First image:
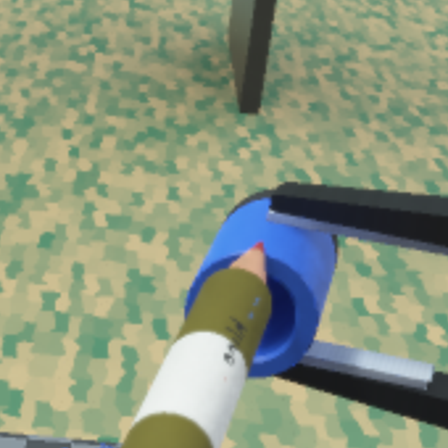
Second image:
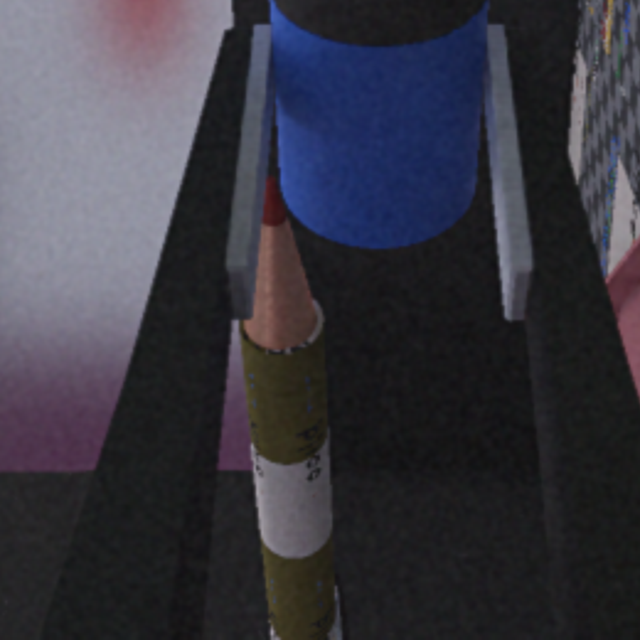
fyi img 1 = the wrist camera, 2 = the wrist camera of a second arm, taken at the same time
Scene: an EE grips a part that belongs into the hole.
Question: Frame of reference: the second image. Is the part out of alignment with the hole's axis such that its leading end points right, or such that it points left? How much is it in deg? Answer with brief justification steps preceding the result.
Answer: Leading end at (270, 178)
50 mm back along its center line: (286, 398)
If it were straight, that would be at (285, 399)
The difference has a component of 1.7 px right
At about 5.97 px/mm, that's 1.7 / 5.97 = 0.3 mm
Its back end leans asin(0.3 / 50) = 0° that way
=> 0 deg
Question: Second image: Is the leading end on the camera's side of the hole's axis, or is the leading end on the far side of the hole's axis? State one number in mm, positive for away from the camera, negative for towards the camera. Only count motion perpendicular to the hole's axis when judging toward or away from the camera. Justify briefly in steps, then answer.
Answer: The second image: leading end at (270, 178), hole at (378, 179)
The first image: leading end at (260, 244), hole at (250, 317)
Let g be the gap along the axis, d the offset away from the second image's camera, and s the offset to the right in the second image
s ≈ -15.4 mm
In the second image it looks 0.0 mm out along the axis: 0.74 g - 0.68 d - 0.04 s = 0.0
In the first image it looks -3.5 mm across the axis (right is positive): -0.99 d + 0.15 s = -3.5
Solving: g = 0.3 mm, d = 1.2 mm
=> 1.2
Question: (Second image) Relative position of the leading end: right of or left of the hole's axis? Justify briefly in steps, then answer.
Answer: Leading end at (270, 178), hole at (378, 179)
Gap along the axis ≈ 0.2 mm
Pushed straight in, it lands at (270, 178)
Its miss has a component of 107.9 px left
Scale that way ≈ 6.99 px/mm
Offset = 107.9 / 6.99 = 15.4 mm
=> Left
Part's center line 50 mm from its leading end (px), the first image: (215, 348)
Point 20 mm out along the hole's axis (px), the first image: (234, 357)
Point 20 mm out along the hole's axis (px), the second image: (377, 276)
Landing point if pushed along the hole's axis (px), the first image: (260, 244)
